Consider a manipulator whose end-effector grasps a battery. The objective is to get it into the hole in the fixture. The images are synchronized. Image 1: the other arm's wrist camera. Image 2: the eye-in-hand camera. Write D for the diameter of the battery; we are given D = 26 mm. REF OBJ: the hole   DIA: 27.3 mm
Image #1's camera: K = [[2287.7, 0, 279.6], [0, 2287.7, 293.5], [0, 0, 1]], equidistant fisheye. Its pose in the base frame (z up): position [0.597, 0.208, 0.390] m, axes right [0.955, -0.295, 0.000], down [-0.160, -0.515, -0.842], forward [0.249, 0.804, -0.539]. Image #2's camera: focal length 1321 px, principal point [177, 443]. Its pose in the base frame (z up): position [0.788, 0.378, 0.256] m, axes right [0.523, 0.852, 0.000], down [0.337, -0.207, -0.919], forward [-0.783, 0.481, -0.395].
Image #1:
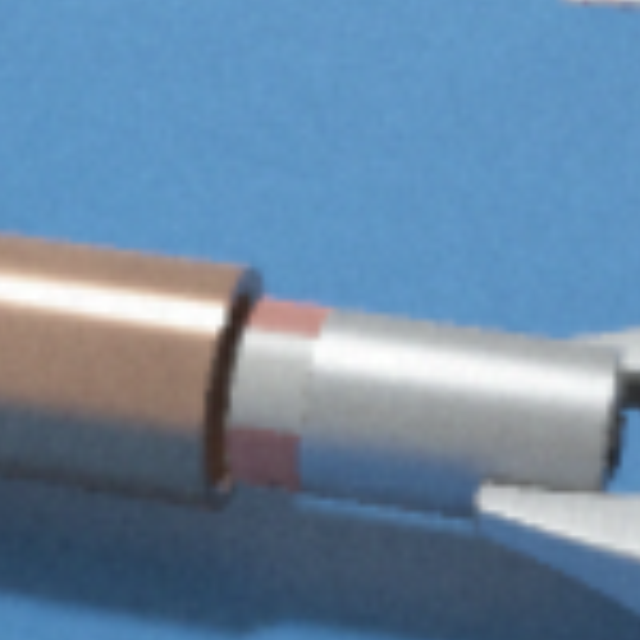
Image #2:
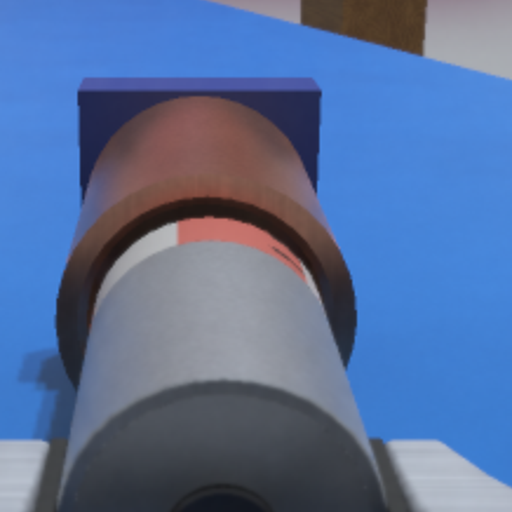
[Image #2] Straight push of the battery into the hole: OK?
Yes. It's lined up and straight, so slide it straight in.
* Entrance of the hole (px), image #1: [235, 389]
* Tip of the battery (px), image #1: [250, 391]
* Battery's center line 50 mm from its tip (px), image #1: [611, 444]
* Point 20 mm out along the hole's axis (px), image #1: [378, 410]
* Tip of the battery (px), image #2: [207, 330]
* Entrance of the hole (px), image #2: [206, 324]
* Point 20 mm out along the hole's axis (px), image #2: [210, 387]
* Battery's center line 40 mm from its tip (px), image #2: [218, 480]
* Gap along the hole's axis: 0.2 cm
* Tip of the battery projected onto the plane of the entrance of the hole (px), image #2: [207, 324]
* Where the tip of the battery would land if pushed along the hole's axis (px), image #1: [236, 389]
